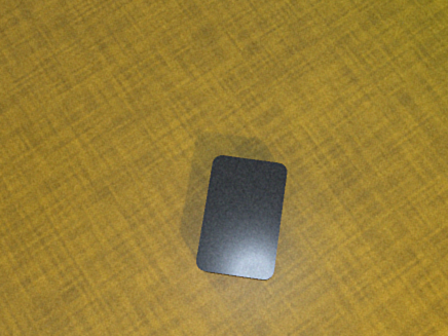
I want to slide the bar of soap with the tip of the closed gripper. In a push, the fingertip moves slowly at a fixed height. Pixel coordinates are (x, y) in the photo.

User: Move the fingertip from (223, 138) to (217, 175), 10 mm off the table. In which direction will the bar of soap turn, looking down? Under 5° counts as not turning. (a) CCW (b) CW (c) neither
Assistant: a

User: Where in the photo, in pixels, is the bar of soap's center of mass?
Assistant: (243, 218)

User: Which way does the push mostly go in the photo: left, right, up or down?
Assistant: down
